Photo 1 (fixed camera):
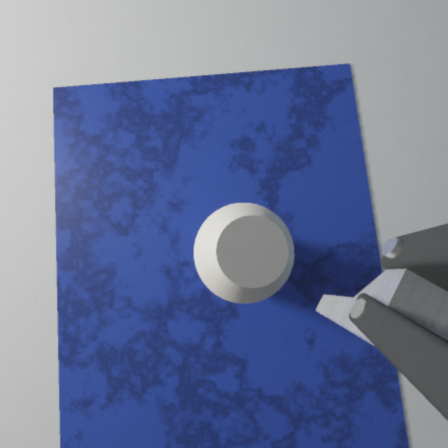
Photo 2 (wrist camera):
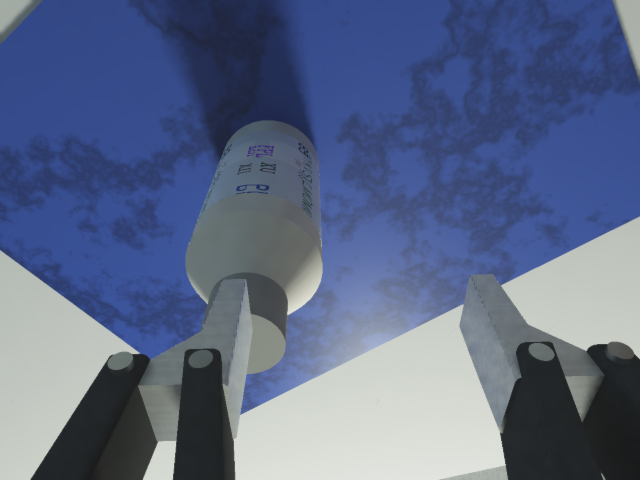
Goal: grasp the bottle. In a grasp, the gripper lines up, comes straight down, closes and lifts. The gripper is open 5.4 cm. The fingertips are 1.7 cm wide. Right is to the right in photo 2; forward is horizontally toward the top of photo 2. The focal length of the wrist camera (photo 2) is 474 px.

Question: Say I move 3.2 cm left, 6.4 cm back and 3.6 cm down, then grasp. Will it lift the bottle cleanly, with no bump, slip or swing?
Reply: No
